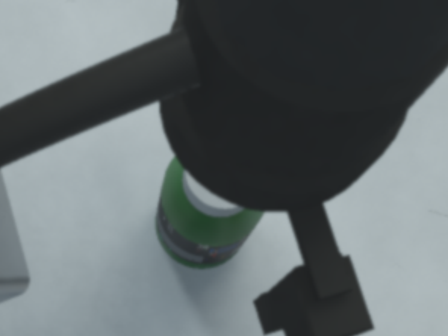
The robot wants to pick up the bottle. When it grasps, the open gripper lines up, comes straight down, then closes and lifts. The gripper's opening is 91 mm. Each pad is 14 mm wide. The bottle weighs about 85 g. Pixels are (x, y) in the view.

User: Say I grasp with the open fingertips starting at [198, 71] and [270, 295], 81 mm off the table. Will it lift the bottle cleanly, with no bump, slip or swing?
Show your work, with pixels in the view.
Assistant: Way in: clear.
The fingers overlap it by 20 mm from their tips.
Width at the pads: 30 mm
Once gripped, the pads press on it about 25° from head-on.
Weight: about 85 g
Center of mass: [210, 203], 6 mm horizontally from the middle of where it's gripped
The pads can hold that.
Answer: Yes.
